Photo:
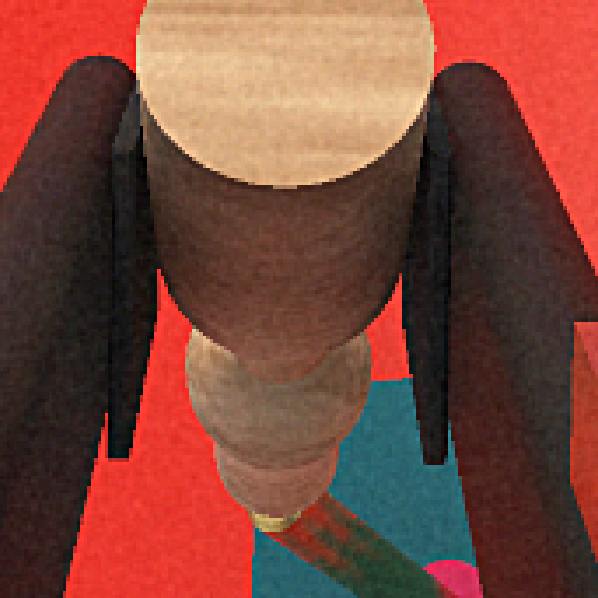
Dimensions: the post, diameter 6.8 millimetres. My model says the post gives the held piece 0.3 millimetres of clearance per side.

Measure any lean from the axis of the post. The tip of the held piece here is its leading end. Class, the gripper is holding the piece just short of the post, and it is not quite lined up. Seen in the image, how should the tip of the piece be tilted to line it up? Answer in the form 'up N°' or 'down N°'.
up 2°
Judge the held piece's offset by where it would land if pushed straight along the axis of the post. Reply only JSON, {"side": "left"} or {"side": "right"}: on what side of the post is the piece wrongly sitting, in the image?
{"side": "right"}
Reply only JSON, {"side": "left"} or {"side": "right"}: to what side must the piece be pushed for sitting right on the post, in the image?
{"side": "left"}
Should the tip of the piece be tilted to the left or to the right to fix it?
The tip should be tilted to the right.
